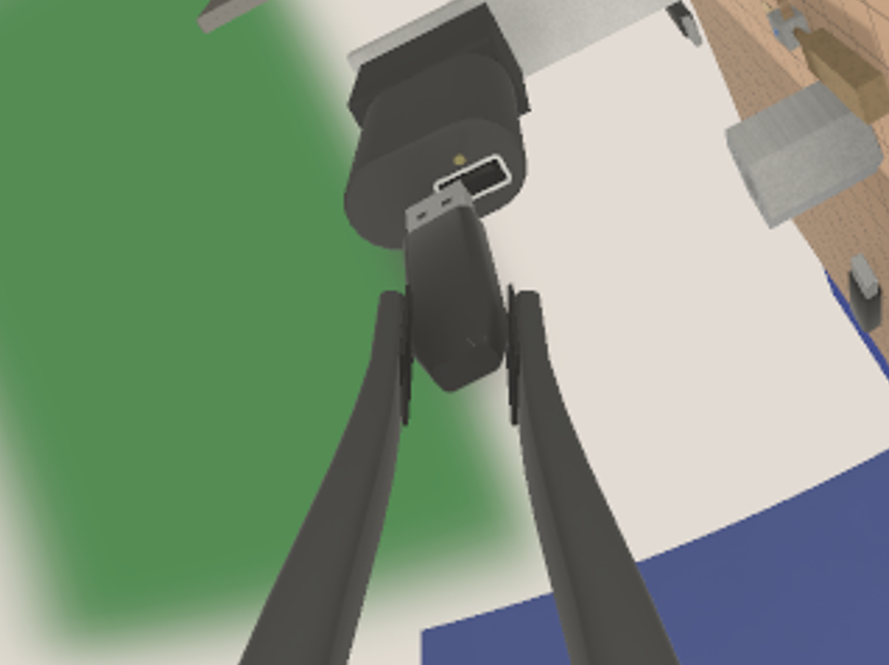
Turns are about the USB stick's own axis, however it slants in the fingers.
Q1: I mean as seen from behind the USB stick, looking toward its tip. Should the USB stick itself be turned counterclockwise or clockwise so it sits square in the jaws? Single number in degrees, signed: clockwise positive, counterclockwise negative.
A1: 30
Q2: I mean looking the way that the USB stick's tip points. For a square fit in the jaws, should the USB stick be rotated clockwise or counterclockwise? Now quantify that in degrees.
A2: clockwise, 30°
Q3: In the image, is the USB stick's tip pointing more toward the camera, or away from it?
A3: away
